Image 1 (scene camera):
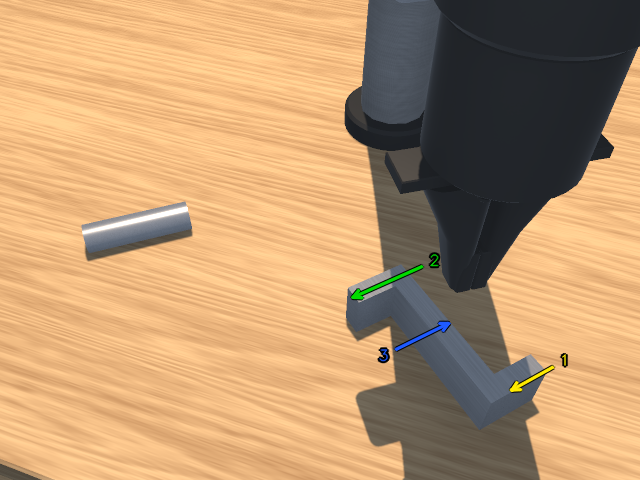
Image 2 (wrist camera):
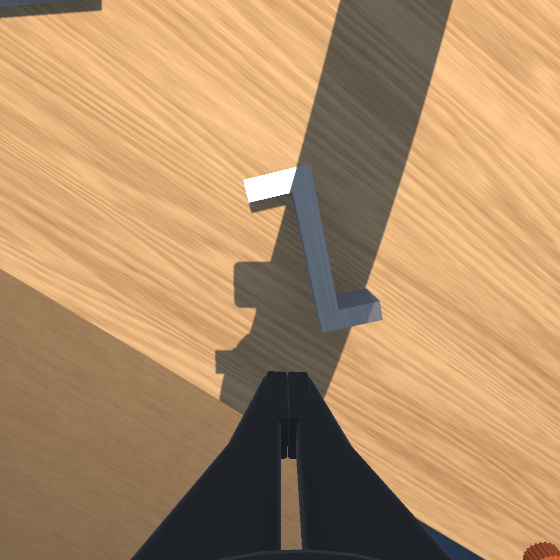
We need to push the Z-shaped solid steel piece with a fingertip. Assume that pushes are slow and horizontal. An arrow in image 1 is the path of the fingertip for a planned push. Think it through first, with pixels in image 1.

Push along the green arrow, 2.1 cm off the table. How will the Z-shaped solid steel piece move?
Center of mass: [437, 342]
Path: [421, 266] to [353, 297]
Looking along the push, its line passes 5.6 cm right of the center of mass.
Pushing on the right turns it counterclockwise.
Answer: It slides, and turns counterclockwise by about 30° (seen from above).
